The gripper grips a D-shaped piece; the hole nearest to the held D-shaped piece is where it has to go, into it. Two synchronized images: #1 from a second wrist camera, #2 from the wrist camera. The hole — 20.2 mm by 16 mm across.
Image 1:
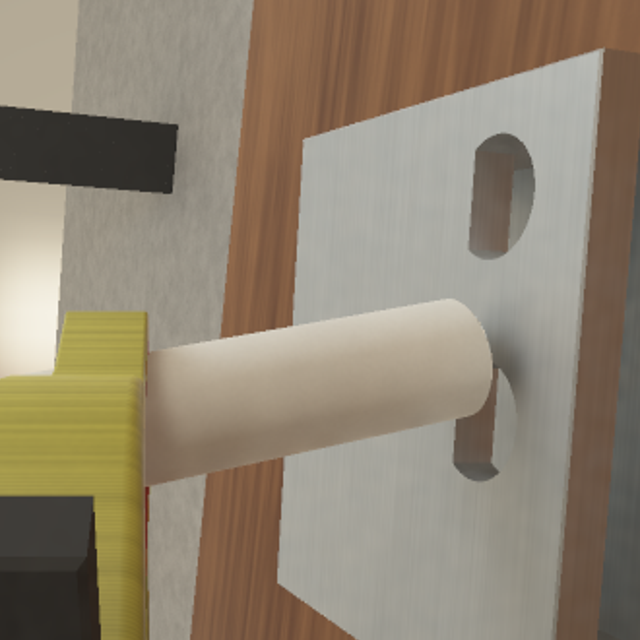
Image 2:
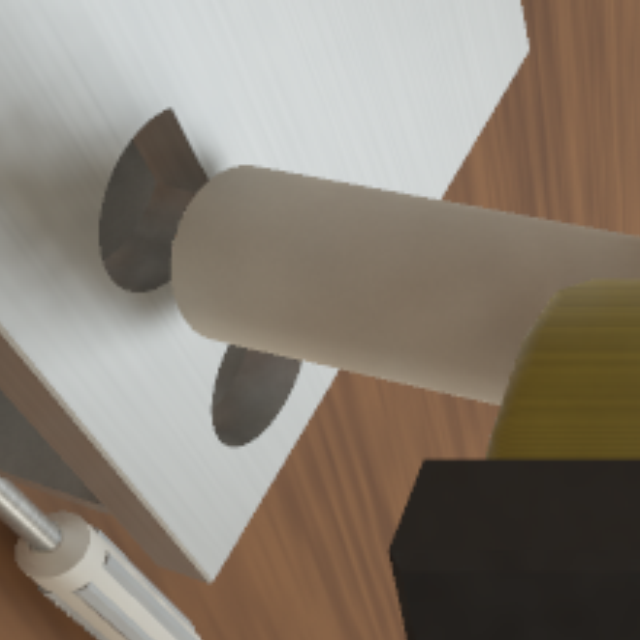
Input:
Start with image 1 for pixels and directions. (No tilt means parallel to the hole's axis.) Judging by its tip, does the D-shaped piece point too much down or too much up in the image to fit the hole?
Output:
up
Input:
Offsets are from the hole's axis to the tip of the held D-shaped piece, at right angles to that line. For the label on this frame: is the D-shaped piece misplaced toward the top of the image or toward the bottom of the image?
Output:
Top
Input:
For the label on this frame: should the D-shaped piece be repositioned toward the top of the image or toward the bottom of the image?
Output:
Bottom
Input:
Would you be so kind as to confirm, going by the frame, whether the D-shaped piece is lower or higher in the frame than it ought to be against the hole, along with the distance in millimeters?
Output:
Higher, 10.2 mm
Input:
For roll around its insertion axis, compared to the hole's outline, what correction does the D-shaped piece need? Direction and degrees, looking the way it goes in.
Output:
Counterclockwise 34.6°
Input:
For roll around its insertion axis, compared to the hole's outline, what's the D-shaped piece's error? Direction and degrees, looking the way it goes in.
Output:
Clockwise 34.6°
